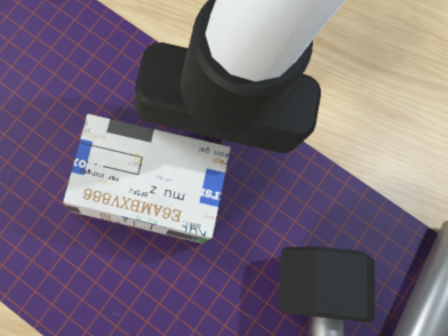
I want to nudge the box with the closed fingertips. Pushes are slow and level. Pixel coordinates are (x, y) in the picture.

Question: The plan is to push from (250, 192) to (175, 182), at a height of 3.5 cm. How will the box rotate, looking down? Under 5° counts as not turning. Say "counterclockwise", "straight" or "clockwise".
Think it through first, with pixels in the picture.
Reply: In the picture, it goes mostly left.
The center of mass is at (147, 180).
The push's line passes through the center of mass.
Pushing left, through the center of mass, slides it with almost no turn.
Answer: straight
